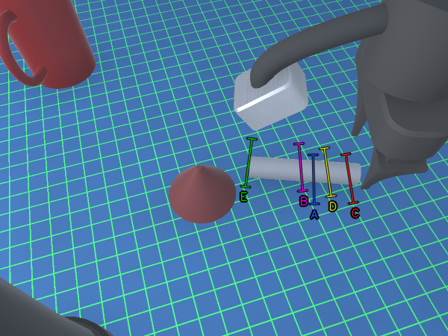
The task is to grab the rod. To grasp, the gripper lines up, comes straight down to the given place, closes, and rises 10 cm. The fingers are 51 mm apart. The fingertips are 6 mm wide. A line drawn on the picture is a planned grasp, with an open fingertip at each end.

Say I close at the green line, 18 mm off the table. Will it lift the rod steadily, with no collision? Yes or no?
No
